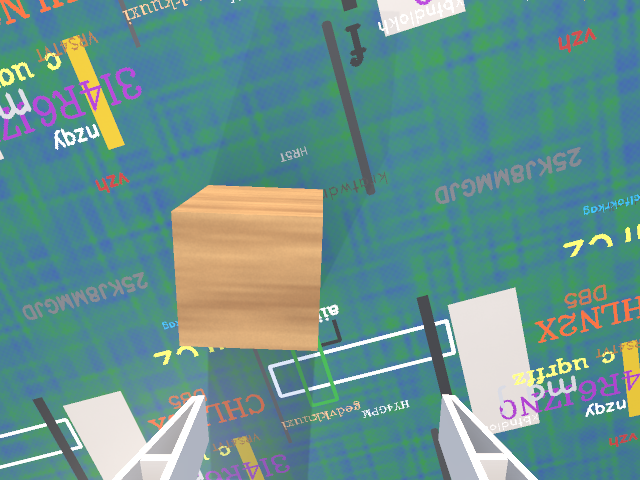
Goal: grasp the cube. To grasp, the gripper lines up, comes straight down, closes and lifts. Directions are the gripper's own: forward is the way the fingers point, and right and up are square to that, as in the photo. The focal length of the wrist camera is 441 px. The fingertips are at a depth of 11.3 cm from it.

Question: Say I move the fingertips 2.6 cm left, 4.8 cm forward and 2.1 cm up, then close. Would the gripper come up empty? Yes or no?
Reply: No

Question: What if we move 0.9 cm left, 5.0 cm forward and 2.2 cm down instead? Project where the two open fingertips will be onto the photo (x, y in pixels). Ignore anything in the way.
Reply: [221, 376] and [378, 375]

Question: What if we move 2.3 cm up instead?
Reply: [199, 338] and [447, 337]
